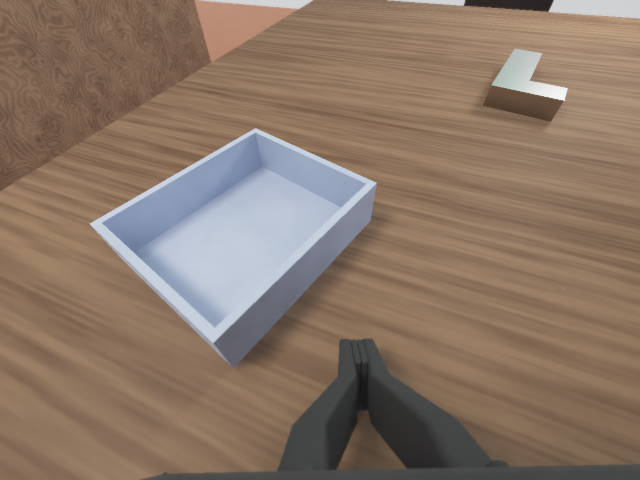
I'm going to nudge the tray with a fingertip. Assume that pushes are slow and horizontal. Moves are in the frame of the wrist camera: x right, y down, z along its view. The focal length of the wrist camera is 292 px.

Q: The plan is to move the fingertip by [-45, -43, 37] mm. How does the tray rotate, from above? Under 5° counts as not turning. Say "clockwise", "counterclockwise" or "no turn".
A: no turn

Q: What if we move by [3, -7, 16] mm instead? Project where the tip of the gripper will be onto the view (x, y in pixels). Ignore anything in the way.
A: [357, 332]

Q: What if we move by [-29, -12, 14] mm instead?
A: [289, 321]
